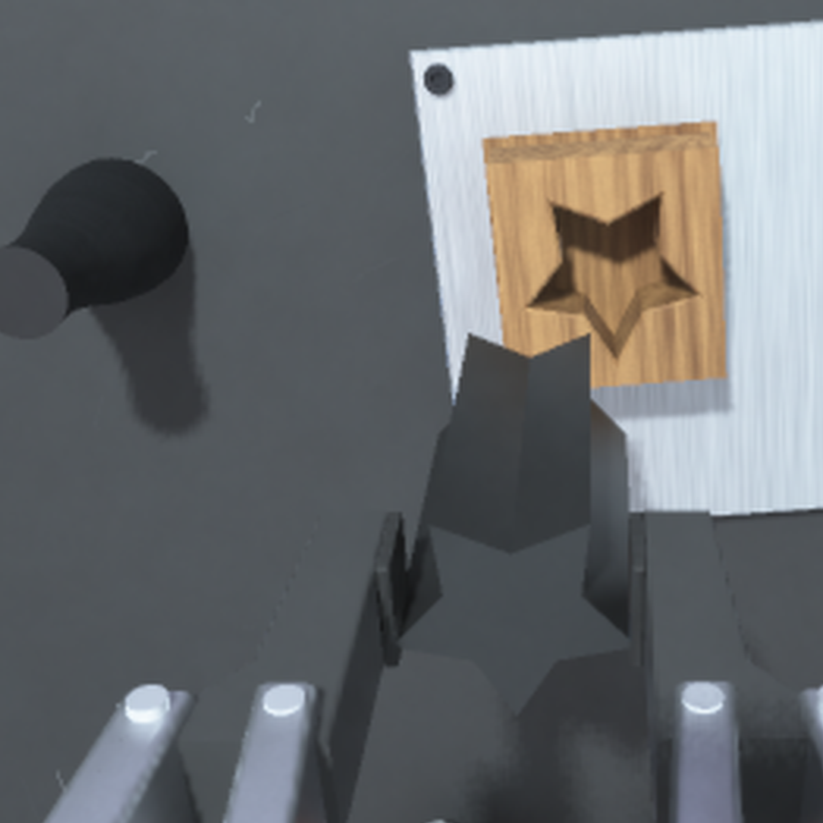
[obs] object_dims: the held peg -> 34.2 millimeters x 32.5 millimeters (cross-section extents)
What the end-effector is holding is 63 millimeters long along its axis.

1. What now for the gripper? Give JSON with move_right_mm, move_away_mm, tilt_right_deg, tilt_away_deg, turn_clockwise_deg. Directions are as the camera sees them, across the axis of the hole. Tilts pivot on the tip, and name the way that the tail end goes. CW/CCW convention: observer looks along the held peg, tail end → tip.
{"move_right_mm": 15.8, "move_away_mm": -14.4, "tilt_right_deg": 1, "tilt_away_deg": -7, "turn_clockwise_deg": -4}

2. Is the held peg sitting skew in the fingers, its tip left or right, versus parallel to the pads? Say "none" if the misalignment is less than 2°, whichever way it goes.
none
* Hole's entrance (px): (611, 275)
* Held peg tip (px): (531, 407)
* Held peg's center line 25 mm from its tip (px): (525, 476)
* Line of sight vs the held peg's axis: 27°
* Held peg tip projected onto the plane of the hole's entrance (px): (535, 345)
